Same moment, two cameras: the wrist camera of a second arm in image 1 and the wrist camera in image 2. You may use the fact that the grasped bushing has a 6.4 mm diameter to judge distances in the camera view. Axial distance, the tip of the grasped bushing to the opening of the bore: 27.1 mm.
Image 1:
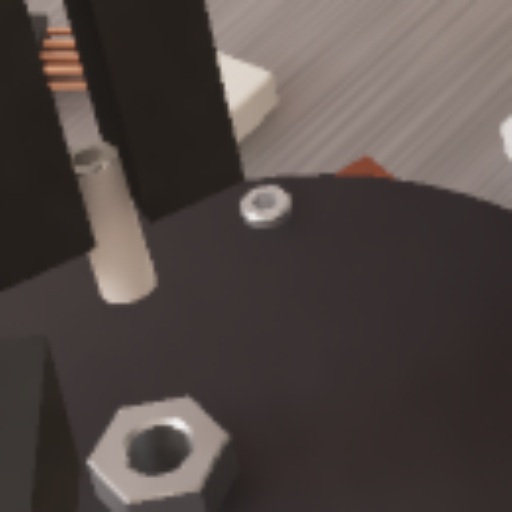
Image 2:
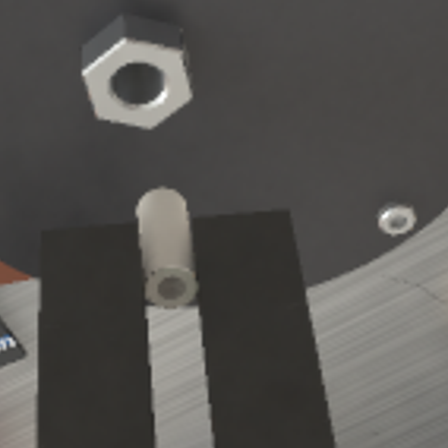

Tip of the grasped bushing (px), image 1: (128, 286)
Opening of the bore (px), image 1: (158, 446)
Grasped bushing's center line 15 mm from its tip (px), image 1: (94, 177)
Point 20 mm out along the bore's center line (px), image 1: (126, 336)
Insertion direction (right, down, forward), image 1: [0.08, 0.68, 0.73]
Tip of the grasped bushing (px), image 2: (161, 209)
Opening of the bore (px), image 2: (138, 86)
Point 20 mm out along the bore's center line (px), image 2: (144, 174)
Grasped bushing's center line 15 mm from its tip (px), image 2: (170, 275)
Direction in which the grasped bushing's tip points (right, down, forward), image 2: [-0.09, -0.54, 0.84]
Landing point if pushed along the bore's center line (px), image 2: (151, 85)
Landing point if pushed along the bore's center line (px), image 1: (172, 439)
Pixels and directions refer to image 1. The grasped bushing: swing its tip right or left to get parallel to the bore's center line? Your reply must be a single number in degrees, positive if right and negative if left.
-1
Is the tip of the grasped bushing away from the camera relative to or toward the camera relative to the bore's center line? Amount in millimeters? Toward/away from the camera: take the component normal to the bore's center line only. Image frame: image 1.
0 mm
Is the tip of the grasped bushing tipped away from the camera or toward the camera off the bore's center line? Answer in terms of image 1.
Toward
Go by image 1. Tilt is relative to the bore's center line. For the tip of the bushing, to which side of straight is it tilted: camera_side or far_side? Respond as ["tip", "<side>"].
["tip", "camera_side"]
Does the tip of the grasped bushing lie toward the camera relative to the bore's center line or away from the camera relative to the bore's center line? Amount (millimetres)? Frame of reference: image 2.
0 mm
